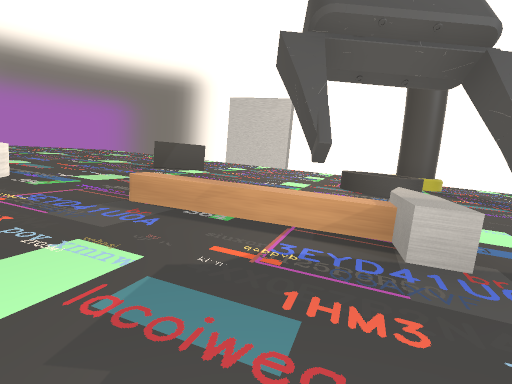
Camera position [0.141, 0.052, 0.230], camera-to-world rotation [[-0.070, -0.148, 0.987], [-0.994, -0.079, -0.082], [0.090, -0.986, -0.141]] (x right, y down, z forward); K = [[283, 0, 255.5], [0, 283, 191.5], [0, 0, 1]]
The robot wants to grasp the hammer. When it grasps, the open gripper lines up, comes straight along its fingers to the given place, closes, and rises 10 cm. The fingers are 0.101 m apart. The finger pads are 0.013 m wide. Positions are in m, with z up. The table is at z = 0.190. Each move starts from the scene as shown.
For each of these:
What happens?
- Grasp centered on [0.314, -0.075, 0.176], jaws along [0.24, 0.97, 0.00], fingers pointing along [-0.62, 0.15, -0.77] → A finger hits the table on the way in.
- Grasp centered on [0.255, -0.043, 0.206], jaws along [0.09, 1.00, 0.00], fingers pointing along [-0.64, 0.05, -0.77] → It's held firmly, and lifts cleanly.
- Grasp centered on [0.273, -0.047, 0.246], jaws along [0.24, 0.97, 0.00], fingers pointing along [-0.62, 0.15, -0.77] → The fingers miss it, and close on air.
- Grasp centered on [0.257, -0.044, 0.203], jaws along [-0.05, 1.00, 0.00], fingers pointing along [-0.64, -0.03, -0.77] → It's held firmly, and lifts cleanly.
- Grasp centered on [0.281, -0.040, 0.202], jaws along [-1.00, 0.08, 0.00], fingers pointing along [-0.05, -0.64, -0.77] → It's held firmly, and lifts cleanly.
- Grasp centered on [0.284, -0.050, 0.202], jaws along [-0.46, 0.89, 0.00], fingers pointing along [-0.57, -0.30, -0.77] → It slips out of the fingers as they lift.
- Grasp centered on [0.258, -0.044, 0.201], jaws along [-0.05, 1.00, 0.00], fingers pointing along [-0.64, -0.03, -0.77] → It's held firmly, and lifts cleanly.
